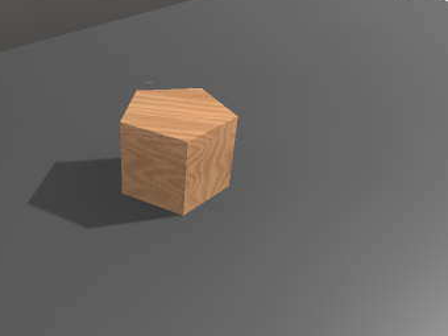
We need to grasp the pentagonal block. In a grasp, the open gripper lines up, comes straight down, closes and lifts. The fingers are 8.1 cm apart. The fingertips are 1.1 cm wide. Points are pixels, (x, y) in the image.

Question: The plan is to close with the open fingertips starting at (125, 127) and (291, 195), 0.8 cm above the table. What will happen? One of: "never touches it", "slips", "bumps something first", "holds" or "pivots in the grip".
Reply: holds
